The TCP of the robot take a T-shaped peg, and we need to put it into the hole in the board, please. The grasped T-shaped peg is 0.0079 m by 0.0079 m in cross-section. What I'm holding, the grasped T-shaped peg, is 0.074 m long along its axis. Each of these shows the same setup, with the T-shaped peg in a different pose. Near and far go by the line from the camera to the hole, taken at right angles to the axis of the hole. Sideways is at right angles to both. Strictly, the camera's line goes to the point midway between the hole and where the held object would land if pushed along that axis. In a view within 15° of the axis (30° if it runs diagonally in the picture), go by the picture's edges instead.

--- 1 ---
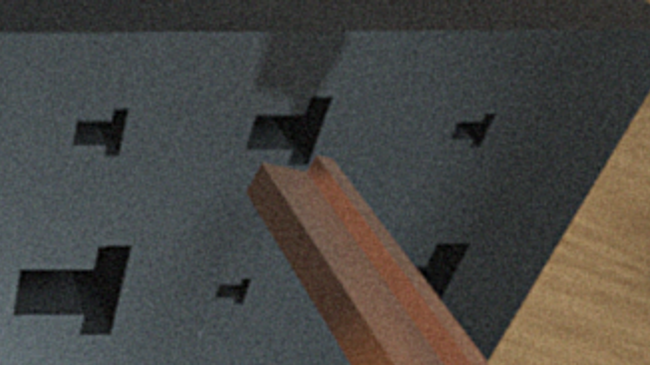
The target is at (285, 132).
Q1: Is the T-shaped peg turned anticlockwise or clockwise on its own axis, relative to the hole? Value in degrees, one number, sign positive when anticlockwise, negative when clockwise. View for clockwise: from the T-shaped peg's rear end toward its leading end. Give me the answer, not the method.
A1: -12

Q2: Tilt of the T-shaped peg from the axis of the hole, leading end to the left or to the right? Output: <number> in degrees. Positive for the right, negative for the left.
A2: -1

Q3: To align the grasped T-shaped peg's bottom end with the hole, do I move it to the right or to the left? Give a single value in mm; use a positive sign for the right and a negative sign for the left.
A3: 3.0
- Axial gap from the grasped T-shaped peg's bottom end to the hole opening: 6.1 mm

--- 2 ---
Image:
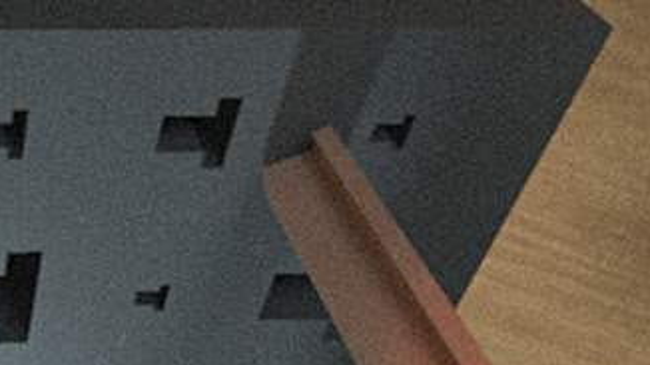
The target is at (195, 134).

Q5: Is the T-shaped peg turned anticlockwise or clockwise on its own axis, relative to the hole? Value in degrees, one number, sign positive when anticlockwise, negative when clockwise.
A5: 26

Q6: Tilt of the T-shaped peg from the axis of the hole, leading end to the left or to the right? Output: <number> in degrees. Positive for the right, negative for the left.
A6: 0

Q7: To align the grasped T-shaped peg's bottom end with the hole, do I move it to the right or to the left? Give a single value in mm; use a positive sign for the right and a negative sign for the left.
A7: -7.5

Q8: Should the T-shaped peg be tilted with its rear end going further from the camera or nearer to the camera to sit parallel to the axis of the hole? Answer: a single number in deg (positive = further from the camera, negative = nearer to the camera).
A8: 0
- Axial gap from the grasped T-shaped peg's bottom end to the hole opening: 0.5 mm

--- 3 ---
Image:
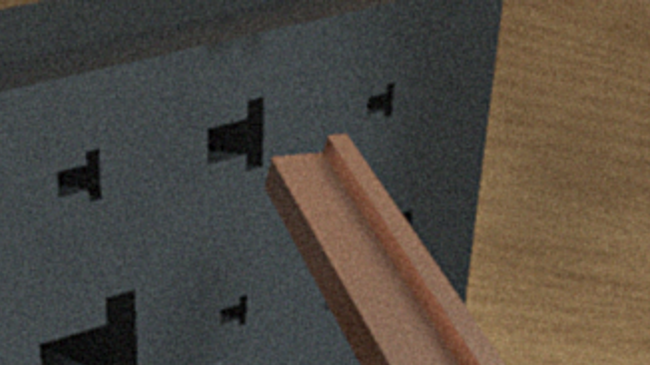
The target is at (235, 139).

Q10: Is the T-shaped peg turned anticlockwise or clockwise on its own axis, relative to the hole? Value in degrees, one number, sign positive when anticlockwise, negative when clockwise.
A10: -1

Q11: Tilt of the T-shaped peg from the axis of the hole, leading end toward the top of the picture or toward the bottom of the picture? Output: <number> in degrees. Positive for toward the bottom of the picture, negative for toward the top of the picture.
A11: -26

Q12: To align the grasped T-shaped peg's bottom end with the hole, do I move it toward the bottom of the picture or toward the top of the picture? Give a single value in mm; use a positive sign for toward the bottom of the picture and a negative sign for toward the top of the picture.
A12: -2.3

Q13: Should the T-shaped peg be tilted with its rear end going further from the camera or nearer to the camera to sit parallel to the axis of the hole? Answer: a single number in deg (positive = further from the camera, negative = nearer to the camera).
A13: 16
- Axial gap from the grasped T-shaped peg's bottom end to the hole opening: 11.4 mm

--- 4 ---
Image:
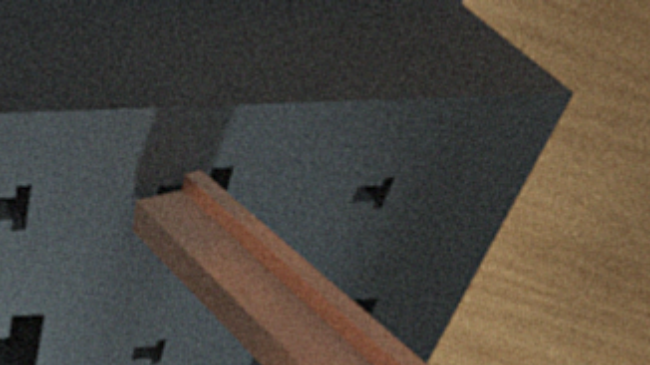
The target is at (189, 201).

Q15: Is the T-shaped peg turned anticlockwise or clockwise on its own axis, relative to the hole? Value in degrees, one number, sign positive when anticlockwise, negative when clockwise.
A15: 5

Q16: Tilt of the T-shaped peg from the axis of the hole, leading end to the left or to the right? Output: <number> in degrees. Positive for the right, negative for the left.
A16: -10

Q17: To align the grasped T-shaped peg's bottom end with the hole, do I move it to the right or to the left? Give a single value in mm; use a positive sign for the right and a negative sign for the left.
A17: 2.8
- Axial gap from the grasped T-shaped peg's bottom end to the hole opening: 0.9 mm

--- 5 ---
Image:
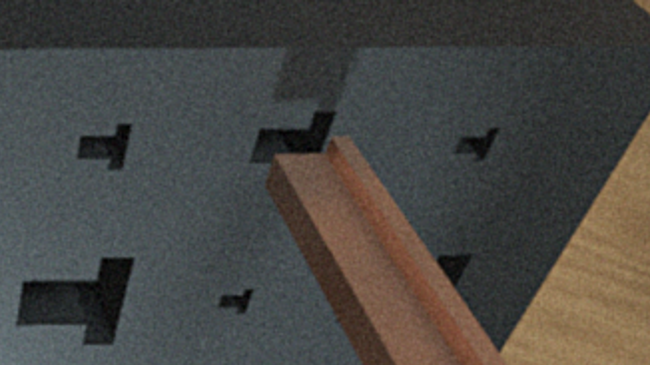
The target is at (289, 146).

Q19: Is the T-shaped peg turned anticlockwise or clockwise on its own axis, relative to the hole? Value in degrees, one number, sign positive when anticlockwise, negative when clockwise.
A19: 0

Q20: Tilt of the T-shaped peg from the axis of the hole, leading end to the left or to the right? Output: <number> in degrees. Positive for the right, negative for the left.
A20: 0

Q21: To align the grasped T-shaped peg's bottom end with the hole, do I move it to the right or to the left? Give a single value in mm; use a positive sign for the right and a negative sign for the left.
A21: 0.0

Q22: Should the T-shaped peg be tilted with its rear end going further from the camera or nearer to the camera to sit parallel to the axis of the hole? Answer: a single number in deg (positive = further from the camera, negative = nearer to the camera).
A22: 0
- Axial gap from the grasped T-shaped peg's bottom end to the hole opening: 4.8 mm

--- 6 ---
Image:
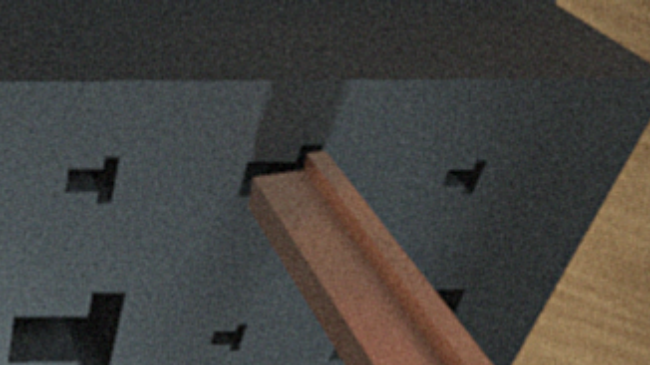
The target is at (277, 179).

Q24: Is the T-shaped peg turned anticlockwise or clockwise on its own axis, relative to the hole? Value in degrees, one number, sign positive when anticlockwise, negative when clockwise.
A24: 8

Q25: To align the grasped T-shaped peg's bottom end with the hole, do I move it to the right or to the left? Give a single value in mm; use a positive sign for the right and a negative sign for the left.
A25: -0.1

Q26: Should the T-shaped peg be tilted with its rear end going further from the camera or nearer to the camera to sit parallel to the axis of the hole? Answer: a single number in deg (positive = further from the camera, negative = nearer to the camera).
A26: -2
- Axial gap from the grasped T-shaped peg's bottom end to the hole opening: 2.0 mm

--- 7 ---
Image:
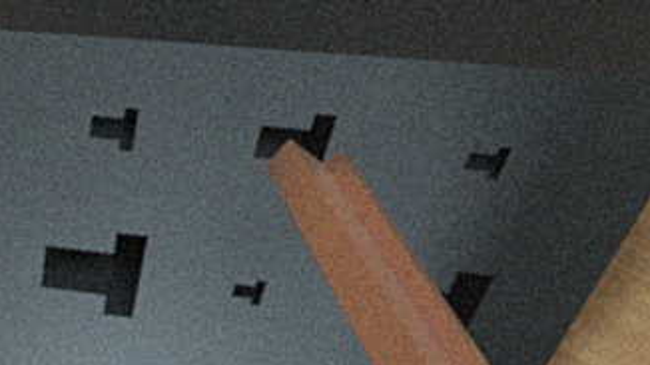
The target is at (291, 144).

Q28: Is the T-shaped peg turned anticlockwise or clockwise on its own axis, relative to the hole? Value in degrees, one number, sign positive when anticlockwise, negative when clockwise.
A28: -35

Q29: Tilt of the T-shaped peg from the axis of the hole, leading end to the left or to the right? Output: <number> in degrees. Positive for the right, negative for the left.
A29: -17

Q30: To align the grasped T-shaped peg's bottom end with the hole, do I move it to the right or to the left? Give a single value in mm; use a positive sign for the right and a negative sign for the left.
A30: -0.8
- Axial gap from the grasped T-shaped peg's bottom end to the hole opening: 12.4 mm
